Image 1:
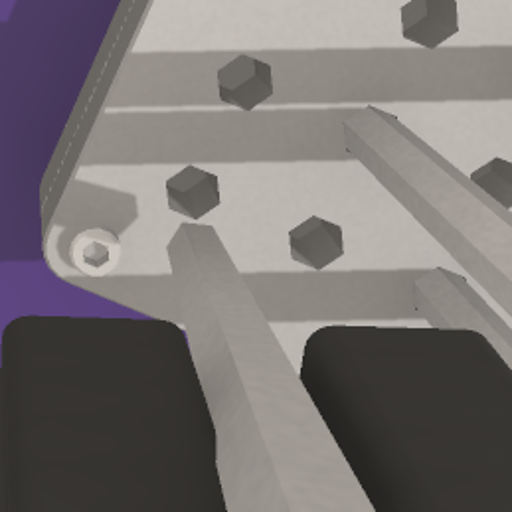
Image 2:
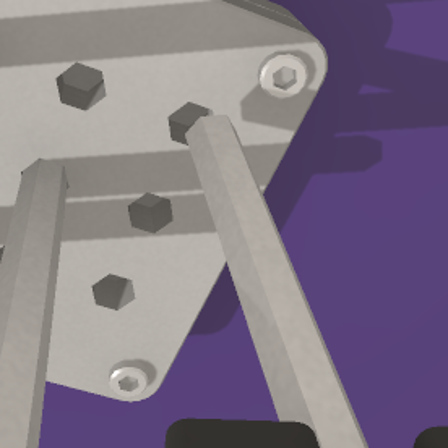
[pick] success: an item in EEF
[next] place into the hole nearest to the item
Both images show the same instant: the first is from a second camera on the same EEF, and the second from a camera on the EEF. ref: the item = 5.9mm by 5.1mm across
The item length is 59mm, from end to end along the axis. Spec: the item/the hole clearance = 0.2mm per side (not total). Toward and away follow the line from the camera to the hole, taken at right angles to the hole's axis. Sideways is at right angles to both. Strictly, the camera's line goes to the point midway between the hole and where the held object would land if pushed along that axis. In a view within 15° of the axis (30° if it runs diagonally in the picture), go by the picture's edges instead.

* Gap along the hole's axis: 7 mm
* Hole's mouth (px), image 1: [192, 192]
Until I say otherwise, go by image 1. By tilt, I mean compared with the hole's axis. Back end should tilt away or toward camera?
away
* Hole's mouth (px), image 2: [191, 125]
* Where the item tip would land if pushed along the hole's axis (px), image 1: [182, 215]
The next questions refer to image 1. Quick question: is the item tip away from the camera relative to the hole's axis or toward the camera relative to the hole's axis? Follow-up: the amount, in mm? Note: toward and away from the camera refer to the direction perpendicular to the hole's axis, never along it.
Away, 2 mm
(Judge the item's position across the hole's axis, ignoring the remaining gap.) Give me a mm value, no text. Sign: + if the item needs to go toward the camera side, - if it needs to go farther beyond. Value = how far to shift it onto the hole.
2
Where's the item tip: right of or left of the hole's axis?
Left
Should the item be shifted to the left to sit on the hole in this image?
No
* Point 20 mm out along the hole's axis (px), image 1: [244, 305]
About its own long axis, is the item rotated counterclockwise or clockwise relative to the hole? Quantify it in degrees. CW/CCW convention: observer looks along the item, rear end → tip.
Counterclockwise, 20°
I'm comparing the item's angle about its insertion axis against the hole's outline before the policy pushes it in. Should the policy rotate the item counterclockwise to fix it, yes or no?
No.
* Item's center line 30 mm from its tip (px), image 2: [310, 398]
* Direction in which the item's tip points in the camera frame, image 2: [-0.17, -0.65, 0.74]
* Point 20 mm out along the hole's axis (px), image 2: [217, 215]
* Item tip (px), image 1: [196, 249]
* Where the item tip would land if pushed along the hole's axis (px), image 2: [201, 105]
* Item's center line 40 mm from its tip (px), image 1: [260, 410]
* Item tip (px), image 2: [209, 130]
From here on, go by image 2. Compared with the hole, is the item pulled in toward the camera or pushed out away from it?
Pulled in
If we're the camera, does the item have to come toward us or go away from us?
away from us
